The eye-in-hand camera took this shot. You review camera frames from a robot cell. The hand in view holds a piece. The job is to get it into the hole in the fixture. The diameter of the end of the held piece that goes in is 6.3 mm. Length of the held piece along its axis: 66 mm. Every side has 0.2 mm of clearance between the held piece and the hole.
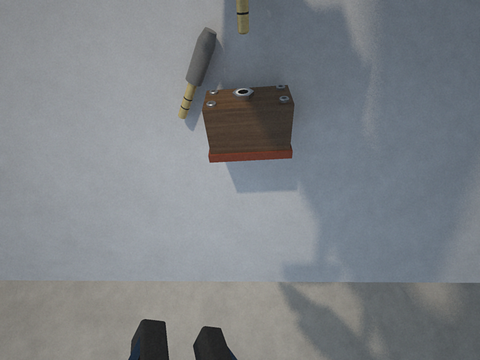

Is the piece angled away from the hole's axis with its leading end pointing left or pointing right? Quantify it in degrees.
Left, 1 degree
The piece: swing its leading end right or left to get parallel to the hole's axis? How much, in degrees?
Right, 1 degree
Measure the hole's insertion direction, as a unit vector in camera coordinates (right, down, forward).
[0.07, 0.71, 0.70]
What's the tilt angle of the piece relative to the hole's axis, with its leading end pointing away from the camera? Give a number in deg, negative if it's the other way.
0
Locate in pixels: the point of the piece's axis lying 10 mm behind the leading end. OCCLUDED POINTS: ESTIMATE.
(242, 11)
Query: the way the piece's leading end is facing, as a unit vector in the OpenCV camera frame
[0.05, 0.71, 0.70]
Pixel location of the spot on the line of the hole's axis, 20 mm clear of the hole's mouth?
(241, 58)
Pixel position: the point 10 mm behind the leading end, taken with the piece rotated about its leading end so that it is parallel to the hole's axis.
(242, 11)
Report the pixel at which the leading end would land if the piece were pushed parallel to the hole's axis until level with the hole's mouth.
(246, 89)
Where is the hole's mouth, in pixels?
(243, 91)
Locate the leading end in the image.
(243, 33)
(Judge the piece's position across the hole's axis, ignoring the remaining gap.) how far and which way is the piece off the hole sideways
2.2 mm right
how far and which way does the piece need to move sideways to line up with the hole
2.2 mm left
